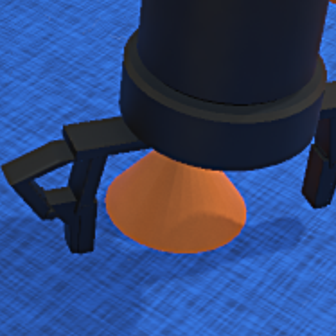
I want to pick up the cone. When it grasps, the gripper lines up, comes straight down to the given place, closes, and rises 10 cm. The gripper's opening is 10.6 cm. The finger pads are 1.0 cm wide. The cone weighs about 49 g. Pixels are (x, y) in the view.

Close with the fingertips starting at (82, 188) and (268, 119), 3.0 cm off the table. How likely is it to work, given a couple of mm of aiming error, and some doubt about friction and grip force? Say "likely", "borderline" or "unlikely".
borderline
